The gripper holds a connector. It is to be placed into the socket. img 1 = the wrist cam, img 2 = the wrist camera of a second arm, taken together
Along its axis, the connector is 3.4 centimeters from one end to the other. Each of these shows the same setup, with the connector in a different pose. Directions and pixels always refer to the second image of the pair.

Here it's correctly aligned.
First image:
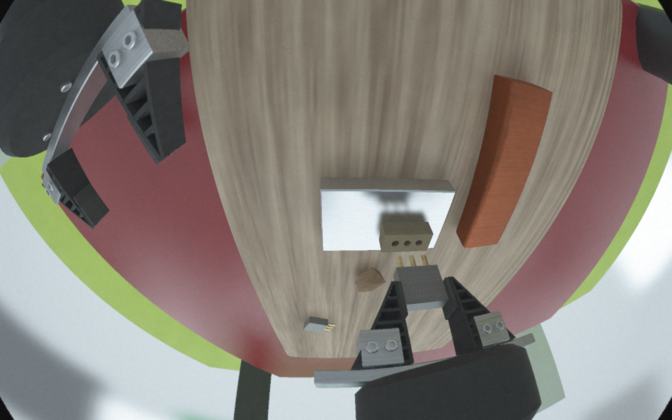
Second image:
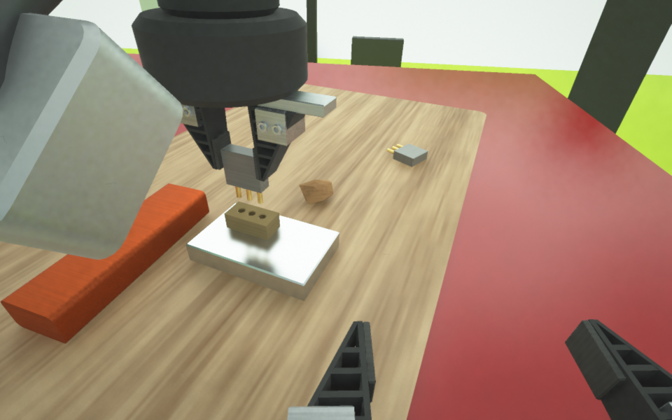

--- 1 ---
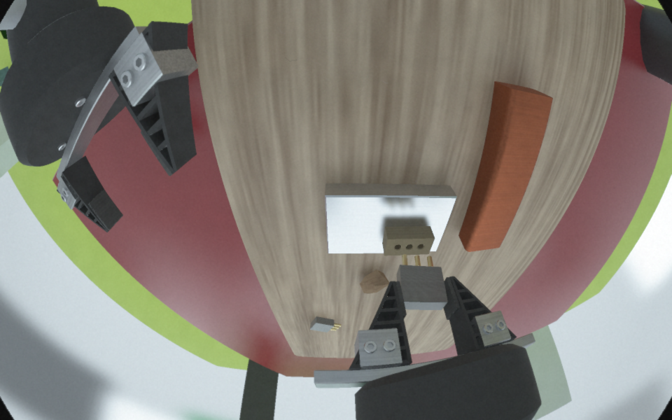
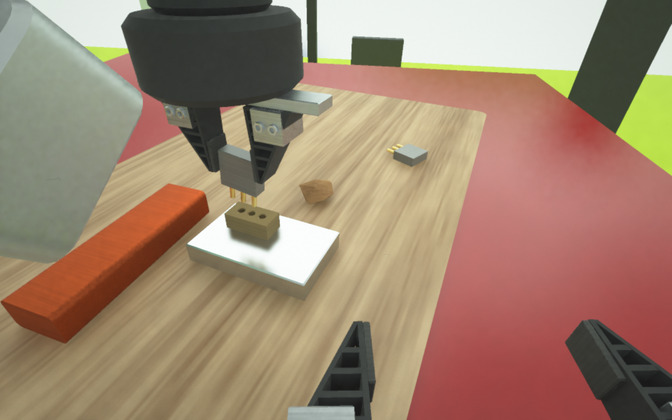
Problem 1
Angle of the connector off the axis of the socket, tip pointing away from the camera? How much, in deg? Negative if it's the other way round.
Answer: +4
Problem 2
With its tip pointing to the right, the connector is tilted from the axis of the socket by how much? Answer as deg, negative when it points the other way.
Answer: -5
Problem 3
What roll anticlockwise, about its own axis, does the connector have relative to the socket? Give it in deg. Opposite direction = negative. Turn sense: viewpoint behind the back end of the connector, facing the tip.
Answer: -1
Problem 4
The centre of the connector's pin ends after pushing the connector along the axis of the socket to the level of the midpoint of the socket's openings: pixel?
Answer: (245, 216)

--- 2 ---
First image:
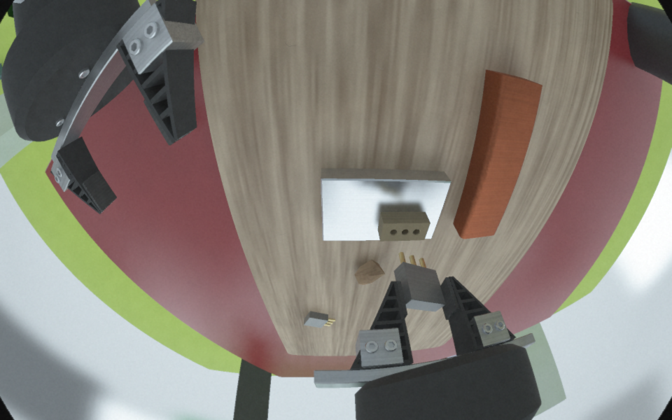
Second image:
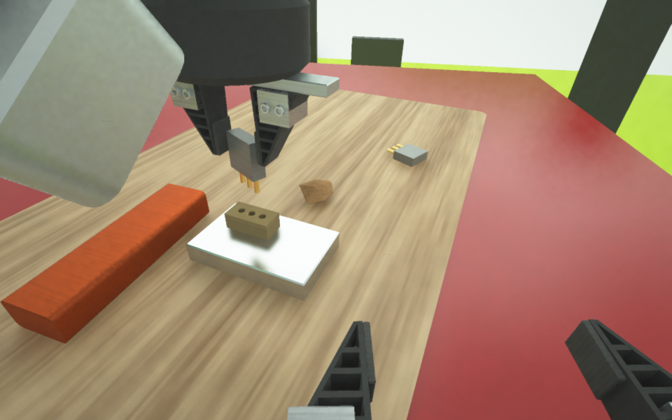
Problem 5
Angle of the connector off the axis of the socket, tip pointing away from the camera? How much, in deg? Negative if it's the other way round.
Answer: 0
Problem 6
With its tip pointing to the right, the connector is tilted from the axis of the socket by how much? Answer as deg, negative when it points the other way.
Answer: -1
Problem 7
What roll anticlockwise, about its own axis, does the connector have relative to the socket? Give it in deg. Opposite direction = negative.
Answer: -23
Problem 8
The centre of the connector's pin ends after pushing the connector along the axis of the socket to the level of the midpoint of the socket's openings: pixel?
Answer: (253, 211)

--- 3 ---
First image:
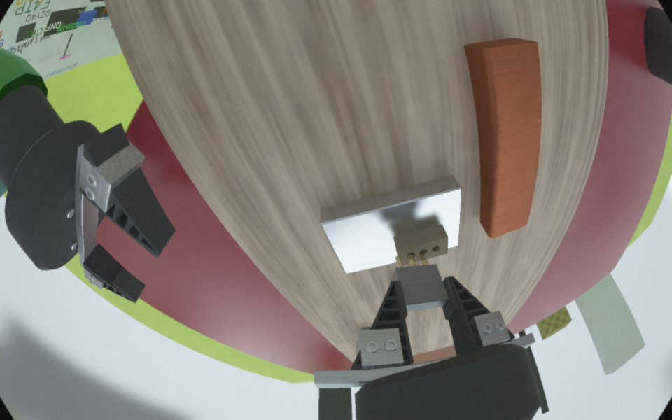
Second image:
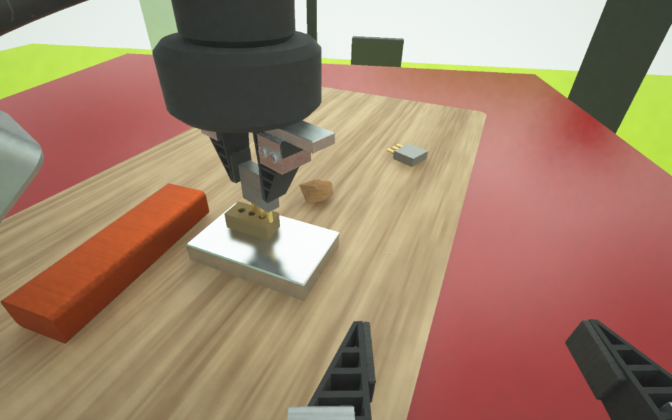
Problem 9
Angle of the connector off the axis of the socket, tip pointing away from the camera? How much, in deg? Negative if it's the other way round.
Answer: -2
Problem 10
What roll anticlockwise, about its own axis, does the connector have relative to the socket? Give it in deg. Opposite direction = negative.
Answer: -19
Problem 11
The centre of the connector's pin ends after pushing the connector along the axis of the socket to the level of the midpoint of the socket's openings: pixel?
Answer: (262, 216)

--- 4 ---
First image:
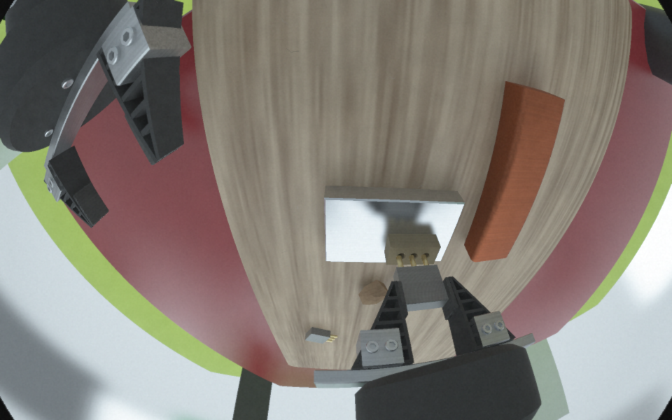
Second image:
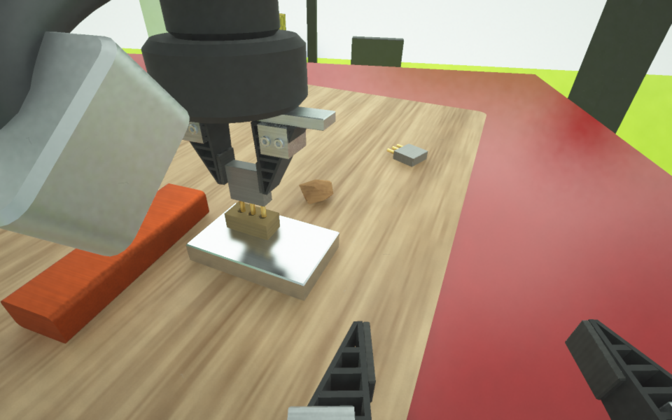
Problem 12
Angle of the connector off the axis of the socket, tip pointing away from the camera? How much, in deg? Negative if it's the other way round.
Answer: -3
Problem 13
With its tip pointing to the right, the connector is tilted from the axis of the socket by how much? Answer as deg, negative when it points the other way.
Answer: 0
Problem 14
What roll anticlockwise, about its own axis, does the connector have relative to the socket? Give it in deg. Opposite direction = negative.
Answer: 0
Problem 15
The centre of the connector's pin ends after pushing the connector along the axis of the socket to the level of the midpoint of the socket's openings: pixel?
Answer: (253, 214)
